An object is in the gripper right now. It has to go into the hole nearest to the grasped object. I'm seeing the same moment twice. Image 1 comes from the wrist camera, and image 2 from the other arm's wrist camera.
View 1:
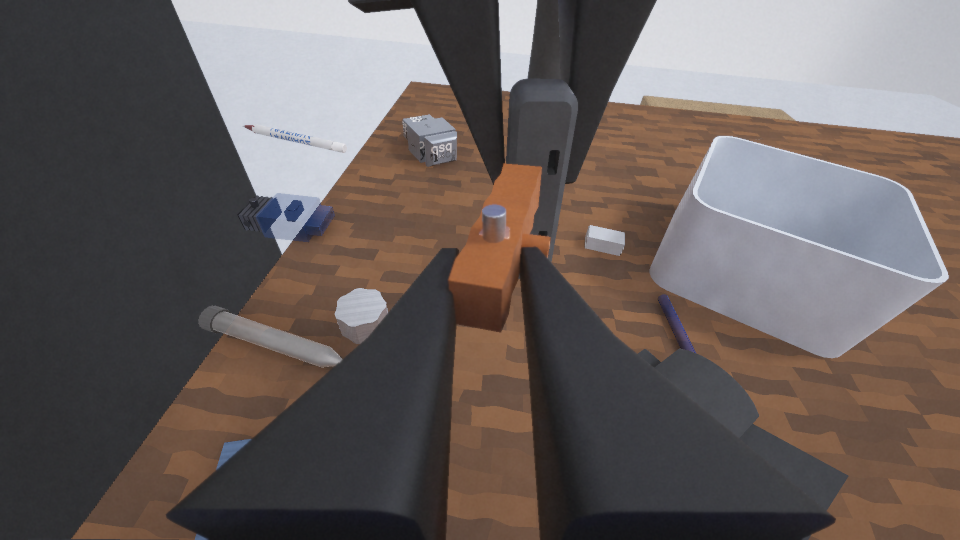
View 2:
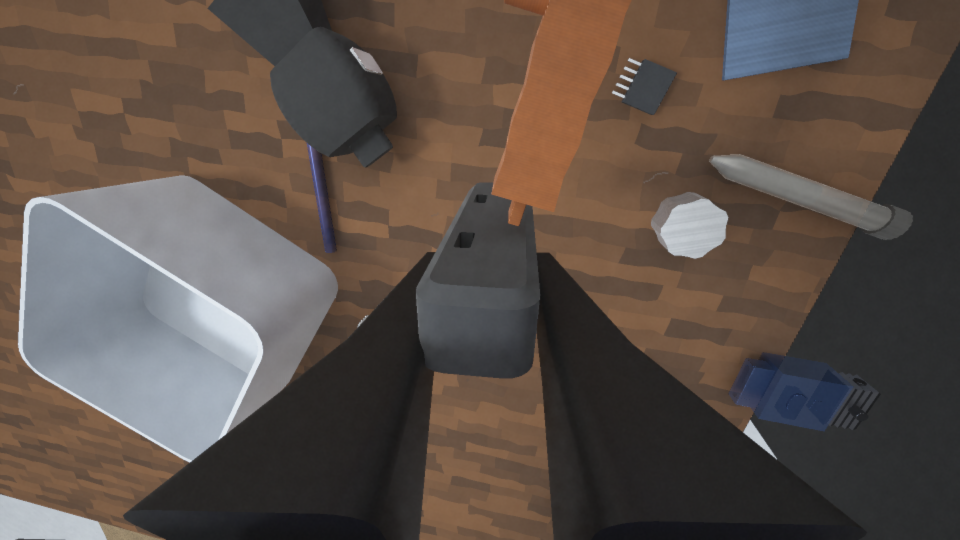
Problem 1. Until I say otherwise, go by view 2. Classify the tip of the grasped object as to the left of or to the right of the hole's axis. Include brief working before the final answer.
Tip at (513, 218), hole at (464, 239)
Gap along the axis ≈ 3.7 mm
Pushed straight in, it lands at (512, 235)
Its miss has a component of 47.5 px right
Scale that way ≈ 4.81 px/mm
Offset = 47.5 / 4.81 = 9.9 mm
So: Right
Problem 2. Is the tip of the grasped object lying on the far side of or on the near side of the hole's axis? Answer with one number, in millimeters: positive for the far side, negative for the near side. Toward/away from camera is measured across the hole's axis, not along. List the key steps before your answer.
View 2: tip at (513, 218), hole at (464, 239)
View 1: tip at (524, 178), hole at (553, 162)
Let g be the gap along the axis, d the offset away from view 2's camera, and s the offset to the right in view 2
s ≈ 9.9 mm
In view 2 it looks 4.3 mm out along the axis: 0.93 g + 0.37 d - 0.03 s = 4.3
In view 1 it looks 1.3 mm out along the axis: 0.45 g + 0.84 d - 0.3 s = 1.3
Solving: g = 3.7 mm, d = 3.1 mm
So: +3.1
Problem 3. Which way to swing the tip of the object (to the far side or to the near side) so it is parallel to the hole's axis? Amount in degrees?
Near side, 2°
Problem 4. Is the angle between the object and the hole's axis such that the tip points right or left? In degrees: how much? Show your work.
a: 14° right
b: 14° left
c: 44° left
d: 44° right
Tip at (513, 218)
30 mm back along its center line: (566, 56)
If it were straight, that would be at (523, 49)
The difference has a component of 43.0 px right
At about 5.92 px/mm, that's 43.0 / 5.92 = 7.3 mm
Its tail end leans asin(7.3 / 30) = 14° that way, so its tip points left
So: b
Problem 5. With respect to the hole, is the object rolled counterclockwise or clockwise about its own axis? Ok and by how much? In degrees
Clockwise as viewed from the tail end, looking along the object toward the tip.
Counterclockwise, 2°
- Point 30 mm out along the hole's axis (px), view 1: (568, 210)
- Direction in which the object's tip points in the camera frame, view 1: [0.26, -0.63, 0.74]
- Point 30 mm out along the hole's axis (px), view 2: (464, 72)
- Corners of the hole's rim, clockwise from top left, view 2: (459, 231), (475, 232), (470, 248), (452, 247)
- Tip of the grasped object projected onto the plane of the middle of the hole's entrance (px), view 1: (523, 173)
